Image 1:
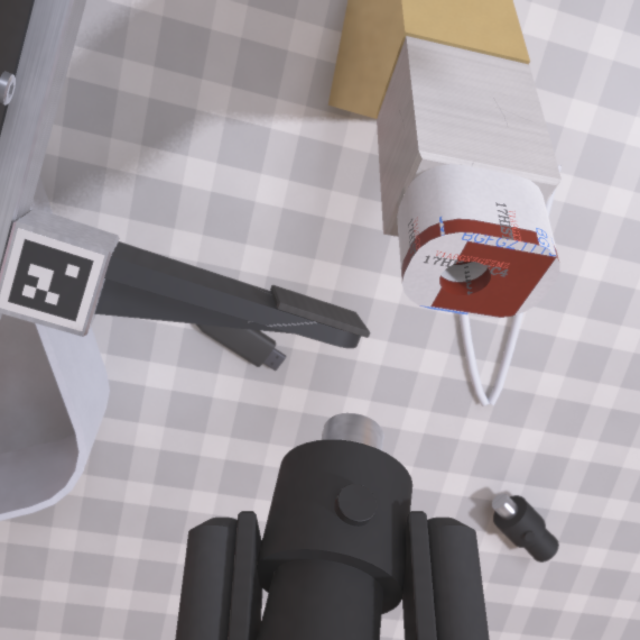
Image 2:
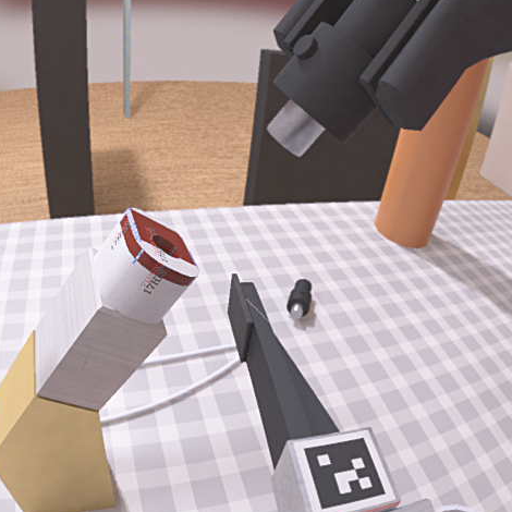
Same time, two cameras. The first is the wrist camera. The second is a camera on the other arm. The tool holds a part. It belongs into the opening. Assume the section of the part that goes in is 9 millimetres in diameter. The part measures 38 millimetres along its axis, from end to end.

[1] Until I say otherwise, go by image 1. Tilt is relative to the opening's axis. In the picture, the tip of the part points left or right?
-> right

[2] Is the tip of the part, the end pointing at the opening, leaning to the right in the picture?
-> Yes

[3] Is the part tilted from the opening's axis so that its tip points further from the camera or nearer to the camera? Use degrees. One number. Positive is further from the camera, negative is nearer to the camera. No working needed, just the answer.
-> +7.9

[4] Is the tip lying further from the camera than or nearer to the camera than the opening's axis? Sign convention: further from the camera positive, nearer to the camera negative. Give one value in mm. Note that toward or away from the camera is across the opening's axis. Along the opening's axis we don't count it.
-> -18

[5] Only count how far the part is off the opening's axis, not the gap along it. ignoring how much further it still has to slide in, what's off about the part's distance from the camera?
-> it's too close

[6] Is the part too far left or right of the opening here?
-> left

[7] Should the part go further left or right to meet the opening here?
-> right
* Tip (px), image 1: (353, 430)
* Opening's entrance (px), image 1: (465, 278)
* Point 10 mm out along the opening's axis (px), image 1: (470, 318)
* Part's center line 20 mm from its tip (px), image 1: (332, 557)
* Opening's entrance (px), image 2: (166, 246)
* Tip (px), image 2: (283, 141)
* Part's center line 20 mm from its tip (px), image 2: (347, 67)
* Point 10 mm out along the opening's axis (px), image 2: (187, 220)
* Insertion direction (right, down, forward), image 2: [-0.57, 0.73, 0.37]
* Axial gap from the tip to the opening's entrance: 43 mm
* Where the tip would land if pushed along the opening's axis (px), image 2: (162, 293)
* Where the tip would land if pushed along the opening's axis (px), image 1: (349, 223)

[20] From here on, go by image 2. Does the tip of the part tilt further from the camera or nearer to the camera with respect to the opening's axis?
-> Further
